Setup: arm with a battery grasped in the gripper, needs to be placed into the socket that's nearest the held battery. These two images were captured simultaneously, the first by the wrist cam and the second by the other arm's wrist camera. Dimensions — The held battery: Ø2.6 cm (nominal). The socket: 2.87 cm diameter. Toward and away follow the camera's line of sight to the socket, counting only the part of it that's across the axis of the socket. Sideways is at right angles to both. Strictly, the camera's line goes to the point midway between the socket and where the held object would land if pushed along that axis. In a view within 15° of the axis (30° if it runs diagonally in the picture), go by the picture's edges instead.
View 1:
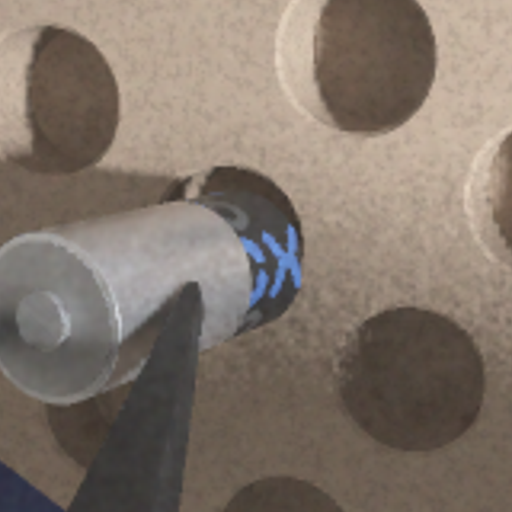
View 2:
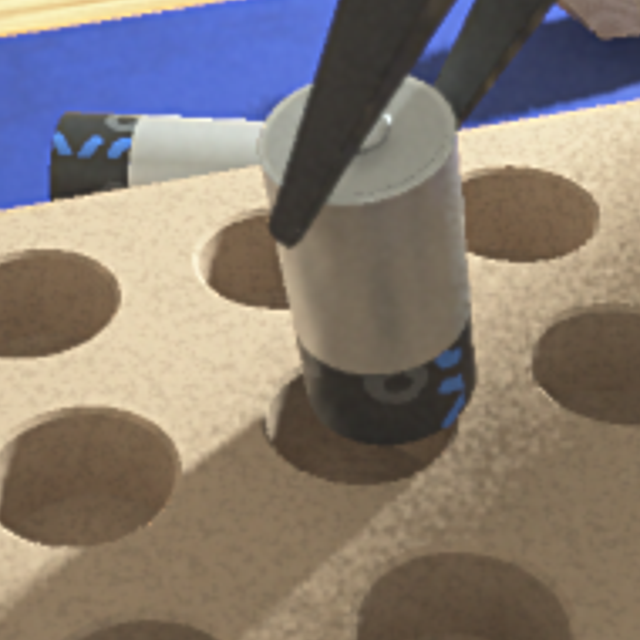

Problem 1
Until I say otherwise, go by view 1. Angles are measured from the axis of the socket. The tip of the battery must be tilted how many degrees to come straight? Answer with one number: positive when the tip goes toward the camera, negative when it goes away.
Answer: -10°

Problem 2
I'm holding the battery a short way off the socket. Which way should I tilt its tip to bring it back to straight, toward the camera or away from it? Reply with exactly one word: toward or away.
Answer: away

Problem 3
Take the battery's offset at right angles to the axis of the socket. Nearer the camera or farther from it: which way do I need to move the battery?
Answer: Farther from it.

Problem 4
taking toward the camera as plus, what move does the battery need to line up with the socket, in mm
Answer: -3.6 mm

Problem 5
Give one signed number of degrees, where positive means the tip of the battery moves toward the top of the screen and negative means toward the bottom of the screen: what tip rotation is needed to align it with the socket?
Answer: 6

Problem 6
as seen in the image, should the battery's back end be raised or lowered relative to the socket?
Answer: it should be lowered.

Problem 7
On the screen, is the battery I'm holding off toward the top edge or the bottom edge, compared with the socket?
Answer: bottom
